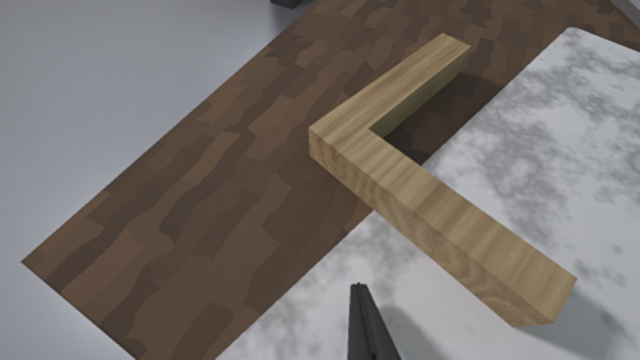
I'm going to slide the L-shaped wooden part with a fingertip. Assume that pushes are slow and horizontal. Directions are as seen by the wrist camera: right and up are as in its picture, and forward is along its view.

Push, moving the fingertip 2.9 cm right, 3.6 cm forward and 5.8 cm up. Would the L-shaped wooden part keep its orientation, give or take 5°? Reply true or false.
true

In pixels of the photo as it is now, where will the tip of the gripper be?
[394, 179]

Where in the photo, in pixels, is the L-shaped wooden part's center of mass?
[409, 143]

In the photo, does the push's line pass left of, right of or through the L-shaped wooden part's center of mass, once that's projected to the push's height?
Through it
